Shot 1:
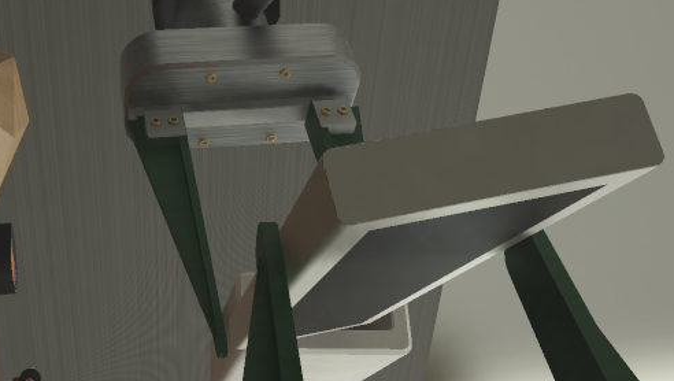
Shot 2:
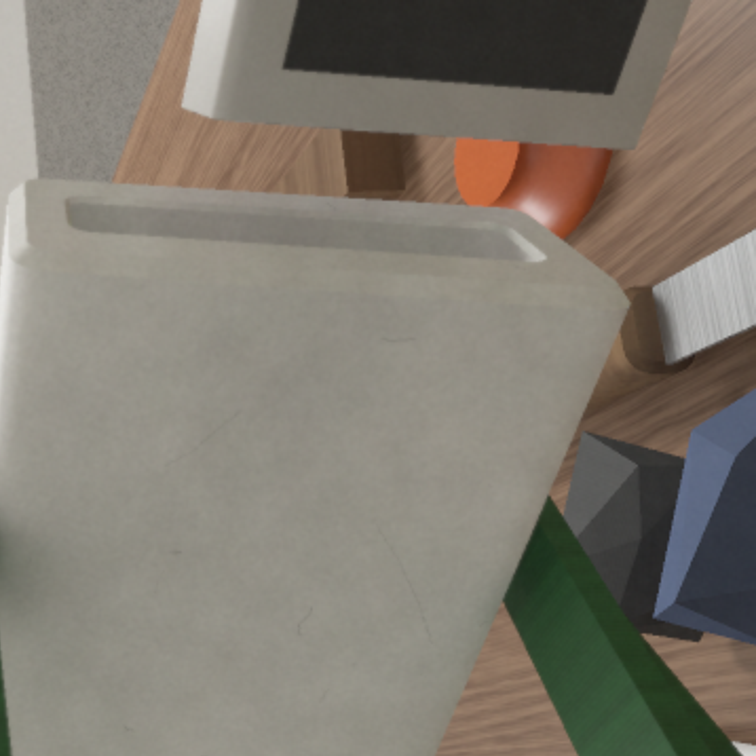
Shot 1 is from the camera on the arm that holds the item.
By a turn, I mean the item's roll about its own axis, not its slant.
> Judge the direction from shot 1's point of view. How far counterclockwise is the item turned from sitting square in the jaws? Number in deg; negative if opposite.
+12
